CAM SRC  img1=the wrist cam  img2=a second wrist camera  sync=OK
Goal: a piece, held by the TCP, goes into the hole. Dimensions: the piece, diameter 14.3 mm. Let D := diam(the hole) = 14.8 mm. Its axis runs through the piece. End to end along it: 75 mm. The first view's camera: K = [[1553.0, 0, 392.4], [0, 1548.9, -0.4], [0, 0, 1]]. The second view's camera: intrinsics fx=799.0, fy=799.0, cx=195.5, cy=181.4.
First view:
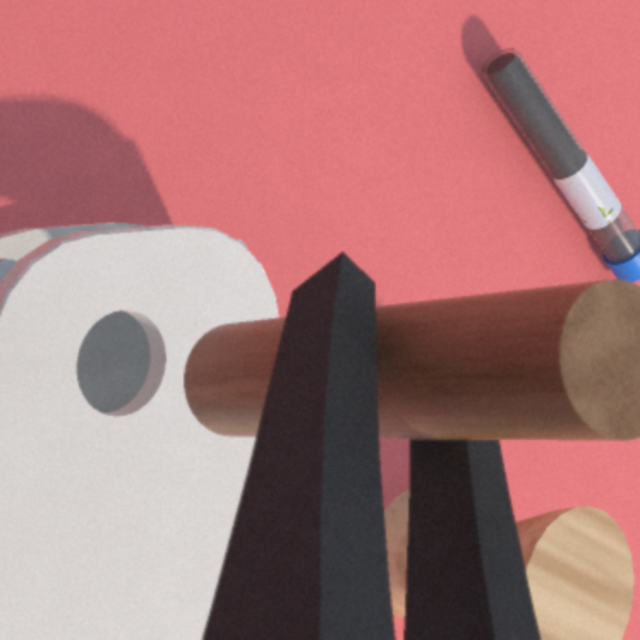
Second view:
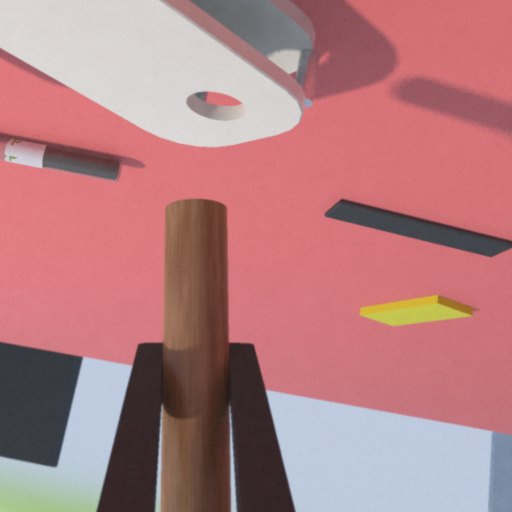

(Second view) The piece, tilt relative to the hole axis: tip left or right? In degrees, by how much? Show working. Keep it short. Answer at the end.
Tip at (196, 209)
50 mm back along its center line: (195, 436)
If it were straight, that would be at (151, 431)
The difference has a component of 44.0 px right
At about 4.8 px/mm, that's 44.0 / 4.8 = 9.2 mm
Its tail end leans asin(9.2 / 50) = 11° that way, so its tip points left
Answer: left, 11°

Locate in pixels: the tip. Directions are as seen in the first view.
(233, 379)

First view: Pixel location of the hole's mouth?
(122, 362)

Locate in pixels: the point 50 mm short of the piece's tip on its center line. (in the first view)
(461, 367)

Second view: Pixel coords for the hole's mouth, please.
(216, 106)

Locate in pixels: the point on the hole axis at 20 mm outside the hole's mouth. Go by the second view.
(201, 182)

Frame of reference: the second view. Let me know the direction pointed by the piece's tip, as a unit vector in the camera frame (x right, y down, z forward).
[0.00, -0.93, 0.36]

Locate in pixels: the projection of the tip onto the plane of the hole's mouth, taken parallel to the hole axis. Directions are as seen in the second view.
(216, 106)

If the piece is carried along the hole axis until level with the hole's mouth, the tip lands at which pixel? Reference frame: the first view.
(122, 362)

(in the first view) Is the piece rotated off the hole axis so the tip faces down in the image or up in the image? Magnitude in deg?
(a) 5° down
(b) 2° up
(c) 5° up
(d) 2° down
a

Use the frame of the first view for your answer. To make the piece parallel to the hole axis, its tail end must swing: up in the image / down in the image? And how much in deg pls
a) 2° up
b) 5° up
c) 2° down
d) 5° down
d
